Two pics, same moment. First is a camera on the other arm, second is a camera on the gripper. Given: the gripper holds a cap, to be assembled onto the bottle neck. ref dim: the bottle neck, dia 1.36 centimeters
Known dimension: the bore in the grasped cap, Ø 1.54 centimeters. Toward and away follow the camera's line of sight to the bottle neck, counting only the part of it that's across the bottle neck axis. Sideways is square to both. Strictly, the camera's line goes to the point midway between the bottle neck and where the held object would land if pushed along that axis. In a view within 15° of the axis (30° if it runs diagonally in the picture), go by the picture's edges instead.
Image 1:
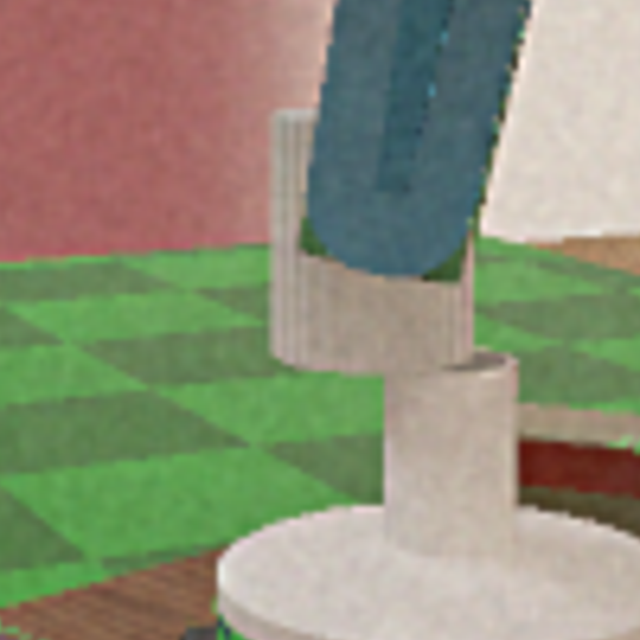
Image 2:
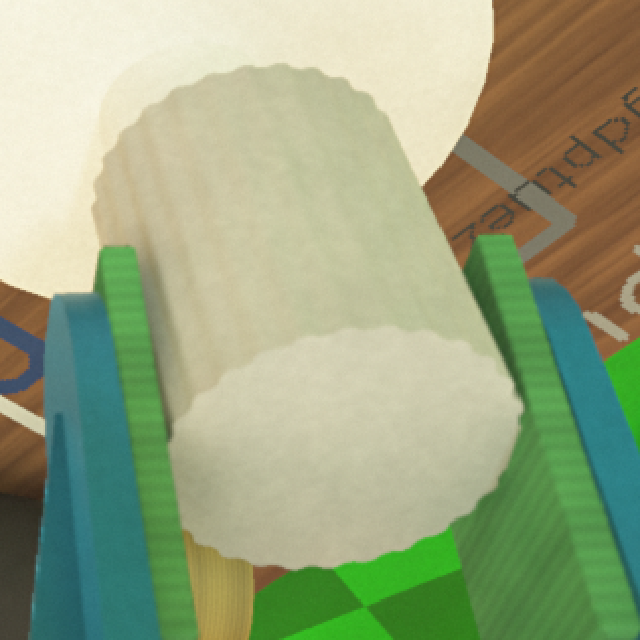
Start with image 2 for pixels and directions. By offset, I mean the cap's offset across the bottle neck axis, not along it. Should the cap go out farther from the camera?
Yes

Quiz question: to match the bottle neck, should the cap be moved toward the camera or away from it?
Away from it

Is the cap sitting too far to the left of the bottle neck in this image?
No

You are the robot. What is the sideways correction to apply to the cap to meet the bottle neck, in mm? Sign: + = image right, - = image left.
-2.4 mm

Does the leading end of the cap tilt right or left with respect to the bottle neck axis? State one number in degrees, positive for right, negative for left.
-1.3

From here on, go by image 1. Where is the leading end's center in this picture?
(372, 354)

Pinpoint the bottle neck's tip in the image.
(450, 360)

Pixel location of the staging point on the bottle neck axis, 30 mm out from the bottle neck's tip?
(454, 66)

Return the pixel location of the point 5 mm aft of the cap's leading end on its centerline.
(372, 306)

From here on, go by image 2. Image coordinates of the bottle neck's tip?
(231, 272)

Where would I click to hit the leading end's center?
(243, 187)

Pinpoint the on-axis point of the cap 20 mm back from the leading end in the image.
(317, 396)

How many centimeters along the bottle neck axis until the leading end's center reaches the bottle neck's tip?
0.04 cm

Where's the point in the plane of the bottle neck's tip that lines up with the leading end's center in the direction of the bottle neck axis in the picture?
(242, 184)

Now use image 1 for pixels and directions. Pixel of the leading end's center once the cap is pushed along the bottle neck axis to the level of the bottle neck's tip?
(372, 358)
